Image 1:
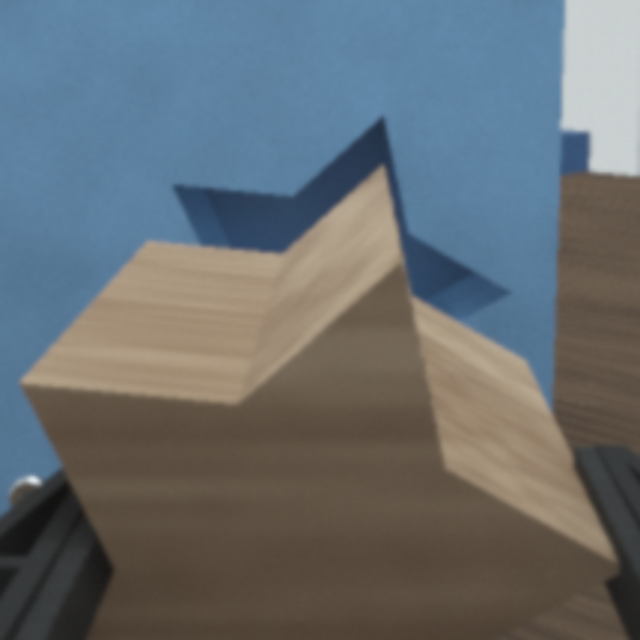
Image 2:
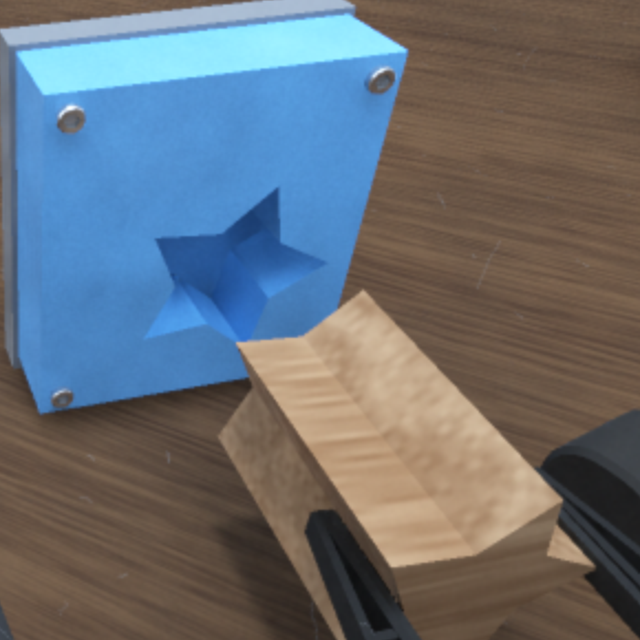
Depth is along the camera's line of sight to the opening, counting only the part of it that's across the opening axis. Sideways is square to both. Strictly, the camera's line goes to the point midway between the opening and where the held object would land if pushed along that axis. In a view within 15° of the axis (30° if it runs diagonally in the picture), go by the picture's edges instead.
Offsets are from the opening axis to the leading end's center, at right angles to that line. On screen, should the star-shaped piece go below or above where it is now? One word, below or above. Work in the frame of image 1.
below
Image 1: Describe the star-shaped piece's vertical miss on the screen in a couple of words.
Too far up
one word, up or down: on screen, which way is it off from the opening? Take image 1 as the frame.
up
